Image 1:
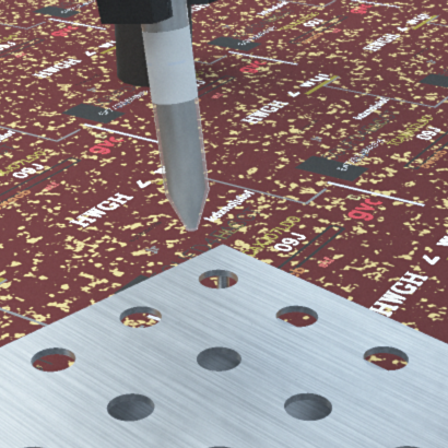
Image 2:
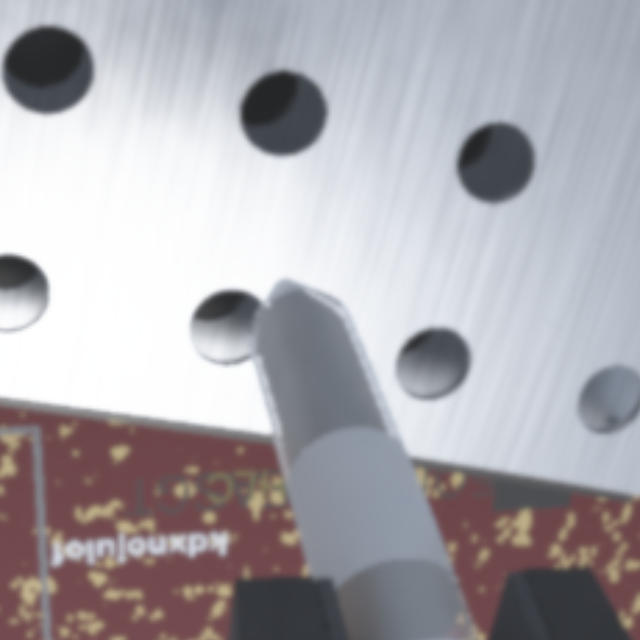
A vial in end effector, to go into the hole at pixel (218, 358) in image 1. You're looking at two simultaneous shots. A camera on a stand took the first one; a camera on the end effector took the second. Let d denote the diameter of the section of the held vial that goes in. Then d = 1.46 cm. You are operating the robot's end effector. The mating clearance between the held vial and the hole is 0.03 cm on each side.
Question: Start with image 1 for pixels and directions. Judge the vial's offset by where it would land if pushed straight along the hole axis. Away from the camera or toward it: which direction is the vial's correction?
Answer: Toward the camera.
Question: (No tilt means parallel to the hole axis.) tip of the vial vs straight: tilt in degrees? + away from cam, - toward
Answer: -6°
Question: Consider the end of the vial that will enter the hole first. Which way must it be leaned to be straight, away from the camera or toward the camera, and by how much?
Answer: Away from the camera, 6°
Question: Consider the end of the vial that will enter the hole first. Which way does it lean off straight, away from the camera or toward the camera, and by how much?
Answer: Toward the camera, 6°
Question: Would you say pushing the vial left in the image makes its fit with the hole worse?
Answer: Yes
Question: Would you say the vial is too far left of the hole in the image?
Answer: Yes
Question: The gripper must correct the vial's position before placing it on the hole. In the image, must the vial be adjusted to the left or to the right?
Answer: To the right
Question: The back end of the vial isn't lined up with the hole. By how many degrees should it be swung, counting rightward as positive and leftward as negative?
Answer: +6°
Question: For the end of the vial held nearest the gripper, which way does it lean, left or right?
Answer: left
